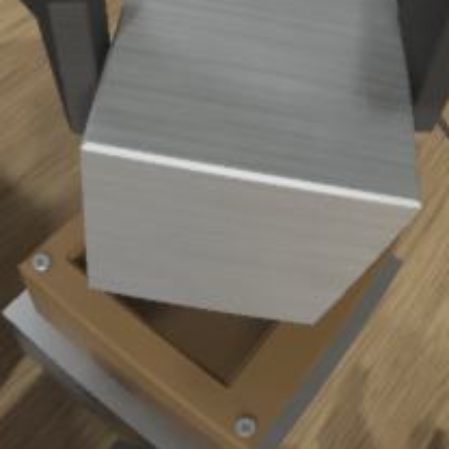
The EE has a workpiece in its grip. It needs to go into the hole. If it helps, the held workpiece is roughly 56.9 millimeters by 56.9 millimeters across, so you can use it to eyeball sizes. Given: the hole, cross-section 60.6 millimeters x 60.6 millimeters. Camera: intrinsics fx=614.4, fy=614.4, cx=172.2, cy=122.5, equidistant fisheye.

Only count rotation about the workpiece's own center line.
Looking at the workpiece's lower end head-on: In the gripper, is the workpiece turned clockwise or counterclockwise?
counterclockwise
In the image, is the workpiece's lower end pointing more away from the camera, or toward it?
away
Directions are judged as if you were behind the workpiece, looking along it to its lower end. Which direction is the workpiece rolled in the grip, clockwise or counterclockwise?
clockwise
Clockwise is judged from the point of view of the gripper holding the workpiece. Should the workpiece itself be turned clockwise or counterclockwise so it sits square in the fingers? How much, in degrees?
8° counterclockwise
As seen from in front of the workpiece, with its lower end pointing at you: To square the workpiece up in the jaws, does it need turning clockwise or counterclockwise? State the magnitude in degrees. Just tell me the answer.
8° clockwise
